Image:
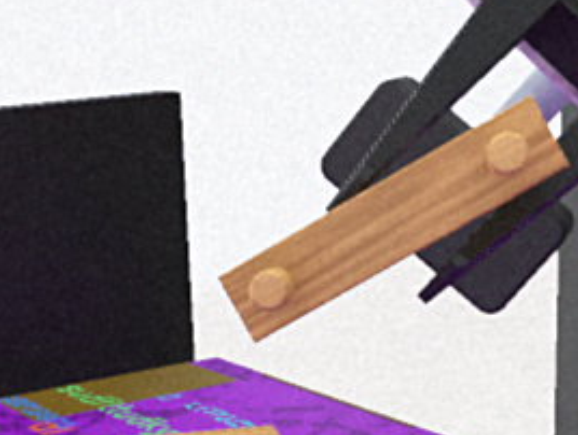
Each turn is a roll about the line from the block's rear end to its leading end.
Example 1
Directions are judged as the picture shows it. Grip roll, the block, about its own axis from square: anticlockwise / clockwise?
clockwise
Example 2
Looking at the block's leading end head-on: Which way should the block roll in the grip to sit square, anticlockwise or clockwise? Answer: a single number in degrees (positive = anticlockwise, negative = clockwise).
17
